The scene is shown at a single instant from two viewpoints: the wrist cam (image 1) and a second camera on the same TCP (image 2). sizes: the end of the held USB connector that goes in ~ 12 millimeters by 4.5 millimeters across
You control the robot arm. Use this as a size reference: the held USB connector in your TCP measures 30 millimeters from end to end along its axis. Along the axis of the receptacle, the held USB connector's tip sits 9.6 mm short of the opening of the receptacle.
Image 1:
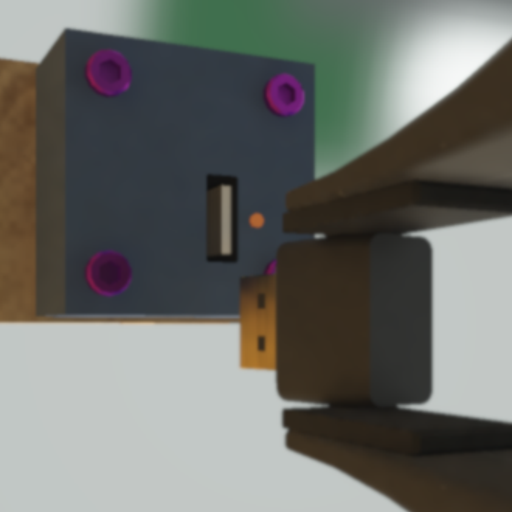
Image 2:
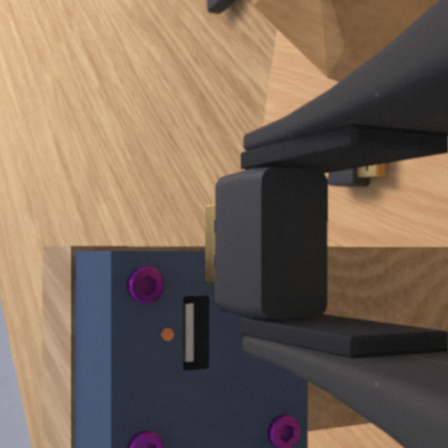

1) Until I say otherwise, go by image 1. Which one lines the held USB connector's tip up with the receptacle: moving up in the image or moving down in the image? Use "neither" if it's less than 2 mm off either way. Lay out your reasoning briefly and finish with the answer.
Tip at (253, 322), receptacle at (222, 218)
Gap along the axis ≈ 9.6 mm
Pushed straight in, it lands at (225, 323)
Its miss has a component of 103.8 px down in the image
Scale that way ≈ 7.11 px/mm
Offset = 103.8 / 7.11 = 14.6 mm
Answer: Up

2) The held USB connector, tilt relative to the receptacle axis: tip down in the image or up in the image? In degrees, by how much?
1° up

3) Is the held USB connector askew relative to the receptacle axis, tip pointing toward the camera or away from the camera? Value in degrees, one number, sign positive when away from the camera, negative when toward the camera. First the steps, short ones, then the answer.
If it were straight, the held USB connector would be seen about 24° from end-on
It's seen about 32° from end-on
Its back end leans 32 - 24 = 8° away from the camera, so its tip points toward the camera
Answer: -8
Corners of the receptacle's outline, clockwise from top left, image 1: (206, 173), (238, 176), (238, 263), (206, 262)
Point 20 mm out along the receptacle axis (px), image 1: (283, 200)
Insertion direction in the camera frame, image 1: [-0.44, 0.00, 0.90]
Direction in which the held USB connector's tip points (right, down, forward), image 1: [-0.56, 0.01, 0.83]
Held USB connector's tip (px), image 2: (218, 244)
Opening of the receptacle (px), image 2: (196, 332)
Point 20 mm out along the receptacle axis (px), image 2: (253, 346)
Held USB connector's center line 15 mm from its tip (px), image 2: (252, 243)
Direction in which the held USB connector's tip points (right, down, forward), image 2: [-0.34, 0.00, 0.94]
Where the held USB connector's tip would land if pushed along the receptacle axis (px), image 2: (193, 244)

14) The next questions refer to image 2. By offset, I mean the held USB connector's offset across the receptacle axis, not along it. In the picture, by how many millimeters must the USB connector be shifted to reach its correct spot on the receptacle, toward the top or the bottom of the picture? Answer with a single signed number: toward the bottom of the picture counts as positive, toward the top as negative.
+14.5 mm

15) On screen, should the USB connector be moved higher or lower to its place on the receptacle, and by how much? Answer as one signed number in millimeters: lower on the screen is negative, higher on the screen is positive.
-14.5 mm
